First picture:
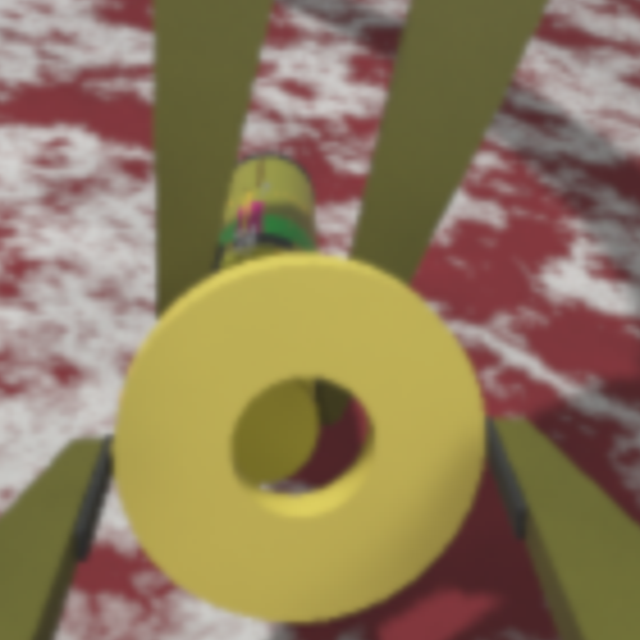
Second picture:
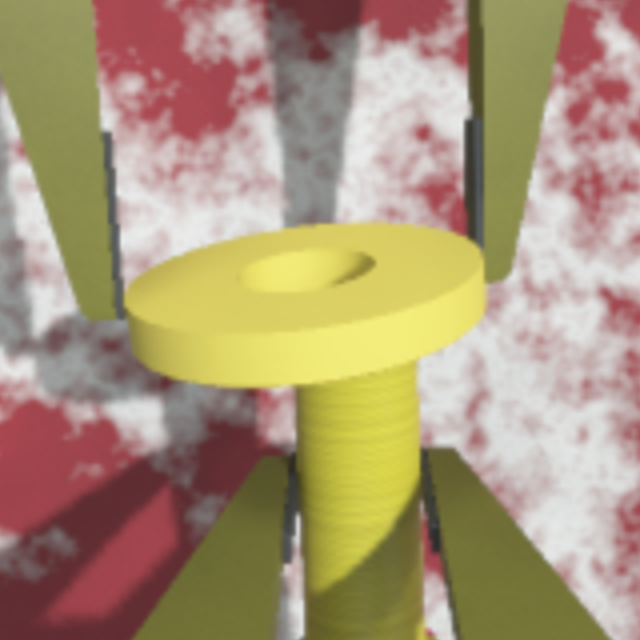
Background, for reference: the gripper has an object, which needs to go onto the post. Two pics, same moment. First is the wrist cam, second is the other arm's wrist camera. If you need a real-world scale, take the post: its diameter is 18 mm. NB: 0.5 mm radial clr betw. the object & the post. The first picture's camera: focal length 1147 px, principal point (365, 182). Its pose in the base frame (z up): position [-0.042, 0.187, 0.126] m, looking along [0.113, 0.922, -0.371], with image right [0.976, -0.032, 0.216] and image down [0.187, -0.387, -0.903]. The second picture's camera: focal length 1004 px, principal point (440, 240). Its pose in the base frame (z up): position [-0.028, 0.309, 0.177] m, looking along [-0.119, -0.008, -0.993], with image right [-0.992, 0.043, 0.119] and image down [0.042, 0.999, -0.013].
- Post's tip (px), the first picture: (253, 427)
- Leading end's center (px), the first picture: (298, 428)
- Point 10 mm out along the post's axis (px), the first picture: (250, 461)
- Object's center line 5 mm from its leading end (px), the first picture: (302, 441)
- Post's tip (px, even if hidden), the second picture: (354, 338)
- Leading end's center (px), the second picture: (312, 315)
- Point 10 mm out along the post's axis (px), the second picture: (351, 269)
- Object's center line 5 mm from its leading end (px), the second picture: (308, 281)
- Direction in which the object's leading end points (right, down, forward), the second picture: [0.08, 0.96, 0.27]
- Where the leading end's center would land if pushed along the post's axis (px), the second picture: (313, 346)
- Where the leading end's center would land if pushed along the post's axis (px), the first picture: (298, 414)

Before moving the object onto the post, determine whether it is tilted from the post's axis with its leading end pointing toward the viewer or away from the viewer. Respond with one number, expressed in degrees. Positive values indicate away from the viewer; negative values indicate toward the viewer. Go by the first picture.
6

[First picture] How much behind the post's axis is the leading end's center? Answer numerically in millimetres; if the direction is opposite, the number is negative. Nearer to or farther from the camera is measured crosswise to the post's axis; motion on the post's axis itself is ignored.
-2.0

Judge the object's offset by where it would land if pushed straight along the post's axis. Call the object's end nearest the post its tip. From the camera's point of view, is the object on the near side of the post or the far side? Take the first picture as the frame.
The near side.

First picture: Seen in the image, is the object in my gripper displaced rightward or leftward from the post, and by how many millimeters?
Rightward, 6.2 mm

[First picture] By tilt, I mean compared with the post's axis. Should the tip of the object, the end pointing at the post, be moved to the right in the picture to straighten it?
Yes

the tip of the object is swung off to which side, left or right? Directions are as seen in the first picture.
left
